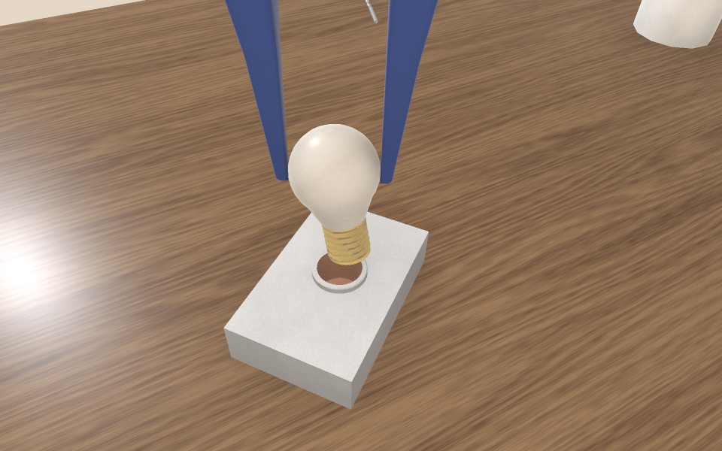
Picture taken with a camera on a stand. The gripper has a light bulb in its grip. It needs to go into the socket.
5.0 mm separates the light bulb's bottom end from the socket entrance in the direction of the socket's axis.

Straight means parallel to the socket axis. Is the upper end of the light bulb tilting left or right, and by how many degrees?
Left, 9 degrees
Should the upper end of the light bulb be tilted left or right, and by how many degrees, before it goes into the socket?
Right, 9 degrees
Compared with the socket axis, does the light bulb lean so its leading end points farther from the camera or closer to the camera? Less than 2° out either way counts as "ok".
Closer
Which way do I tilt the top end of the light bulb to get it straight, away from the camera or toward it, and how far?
Toward the camera, 8 degrees
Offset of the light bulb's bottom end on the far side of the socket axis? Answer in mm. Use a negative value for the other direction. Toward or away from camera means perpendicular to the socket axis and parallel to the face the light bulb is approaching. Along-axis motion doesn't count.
3
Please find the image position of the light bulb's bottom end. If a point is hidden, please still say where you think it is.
[349, 252]
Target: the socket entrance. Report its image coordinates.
[339, 267]
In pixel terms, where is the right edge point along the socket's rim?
[362, 267]
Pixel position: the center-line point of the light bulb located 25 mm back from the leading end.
[339, 198]
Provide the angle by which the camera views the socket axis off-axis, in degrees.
41
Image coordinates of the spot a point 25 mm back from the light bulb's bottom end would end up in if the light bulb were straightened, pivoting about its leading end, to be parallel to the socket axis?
[350, 204]
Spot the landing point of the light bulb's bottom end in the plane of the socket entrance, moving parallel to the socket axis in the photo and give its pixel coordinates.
[349, 260]
